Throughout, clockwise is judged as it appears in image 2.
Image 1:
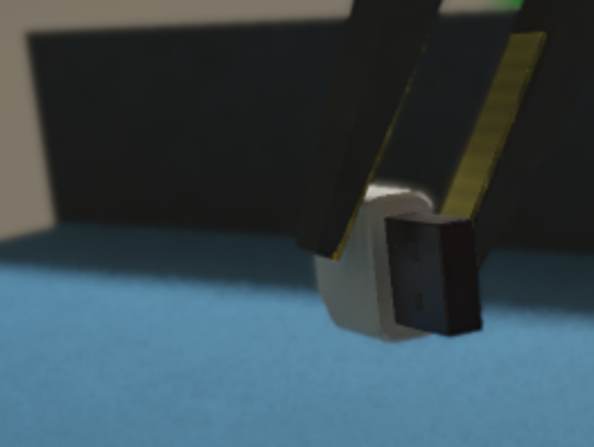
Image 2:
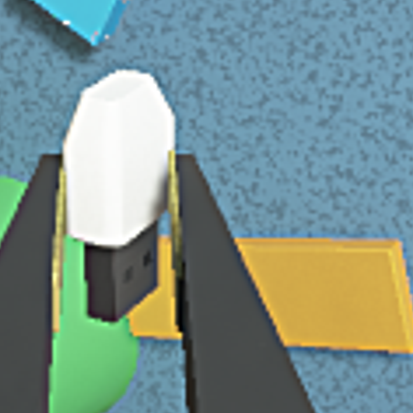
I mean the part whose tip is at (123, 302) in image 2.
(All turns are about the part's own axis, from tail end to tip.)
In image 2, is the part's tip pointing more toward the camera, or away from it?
away

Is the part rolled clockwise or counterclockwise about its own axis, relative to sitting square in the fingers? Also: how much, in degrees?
30° clockwise

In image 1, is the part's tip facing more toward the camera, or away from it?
toward
